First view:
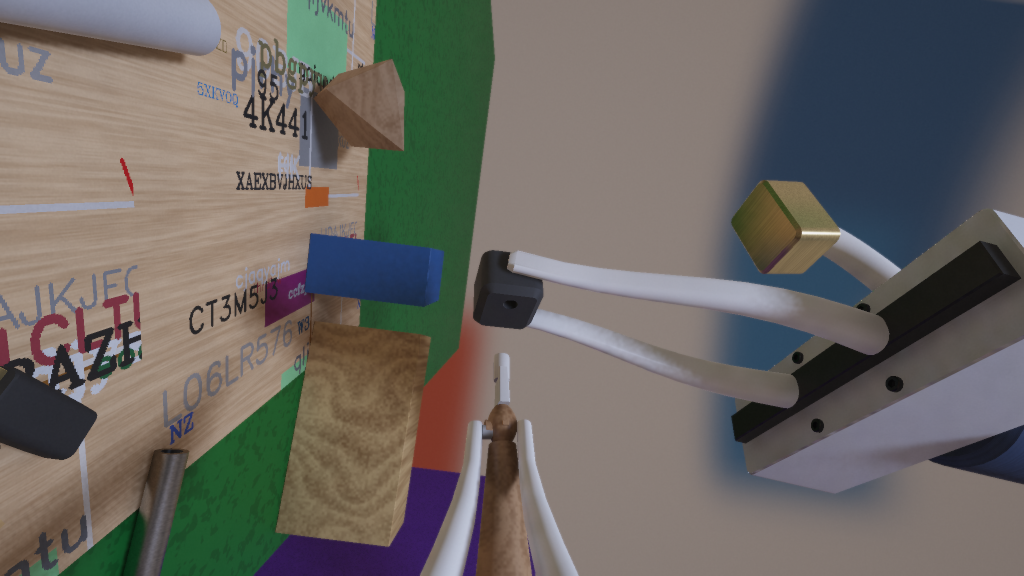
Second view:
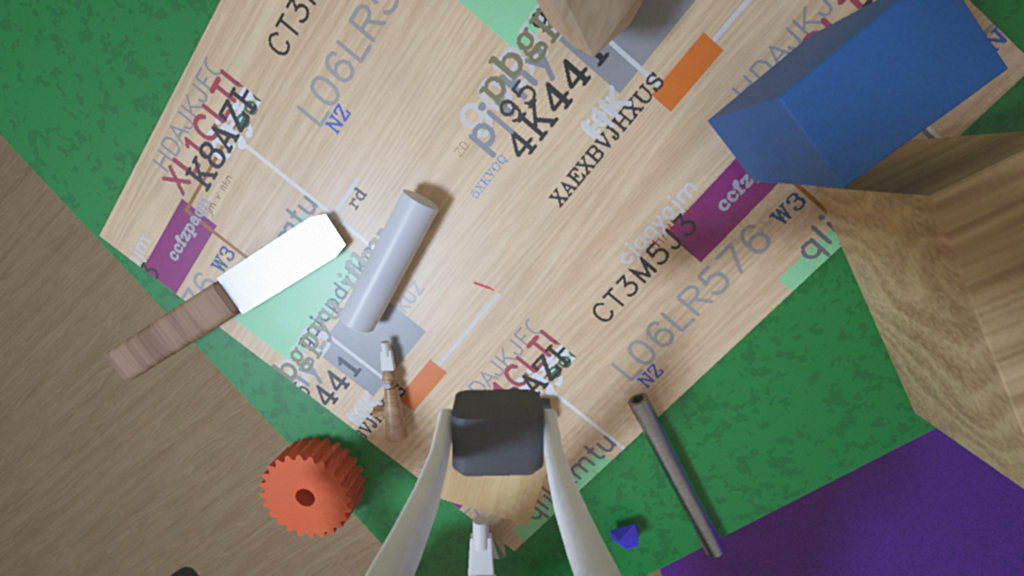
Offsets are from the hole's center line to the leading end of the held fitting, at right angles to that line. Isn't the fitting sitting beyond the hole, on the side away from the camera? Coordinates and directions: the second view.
Yes

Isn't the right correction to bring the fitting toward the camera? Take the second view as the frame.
Yes

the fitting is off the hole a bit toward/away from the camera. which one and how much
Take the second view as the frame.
away, 3.2 mm
